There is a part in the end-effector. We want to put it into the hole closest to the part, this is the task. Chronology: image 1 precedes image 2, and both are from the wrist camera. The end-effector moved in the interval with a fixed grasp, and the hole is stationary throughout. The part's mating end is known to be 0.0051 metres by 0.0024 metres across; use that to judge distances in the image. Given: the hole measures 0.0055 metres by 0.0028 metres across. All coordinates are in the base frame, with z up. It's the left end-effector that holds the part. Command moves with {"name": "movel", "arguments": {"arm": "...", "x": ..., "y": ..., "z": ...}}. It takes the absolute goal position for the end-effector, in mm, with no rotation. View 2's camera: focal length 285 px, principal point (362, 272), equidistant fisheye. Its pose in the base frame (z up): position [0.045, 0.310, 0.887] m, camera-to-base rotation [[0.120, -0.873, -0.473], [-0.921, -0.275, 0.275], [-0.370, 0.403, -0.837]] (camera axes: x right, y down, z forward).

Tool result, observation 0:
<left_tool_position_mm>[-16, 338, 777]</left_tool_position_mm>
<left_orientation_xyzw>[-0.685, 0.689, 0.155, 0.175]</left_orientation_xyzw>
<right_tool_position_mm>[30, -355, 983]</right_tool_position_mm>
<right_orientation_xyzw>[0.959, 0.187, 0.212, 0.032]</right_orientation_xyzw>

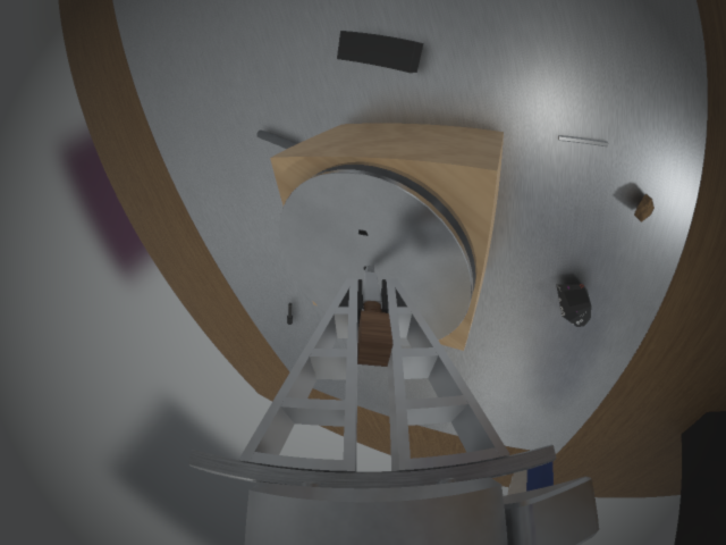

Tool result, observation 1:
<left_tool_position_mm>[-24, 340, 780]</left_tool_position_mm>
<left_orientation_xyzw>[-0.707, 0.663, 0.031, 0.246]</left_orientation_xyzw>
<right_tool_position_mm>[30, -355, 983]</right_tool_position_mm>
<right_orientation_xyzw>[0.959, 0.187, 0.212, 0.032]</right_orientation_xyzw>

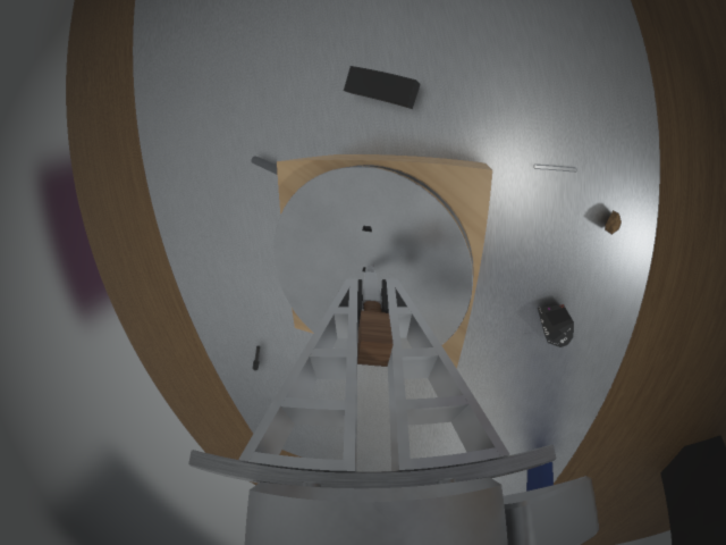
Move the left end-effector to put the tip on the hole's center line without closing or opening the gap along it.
{"name": "movel", "arguments": {"arm": "left", "x": -27, "y": 342, "z": 780}}

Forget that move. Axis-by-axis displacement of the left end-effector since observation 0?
[-8, 2, 3]
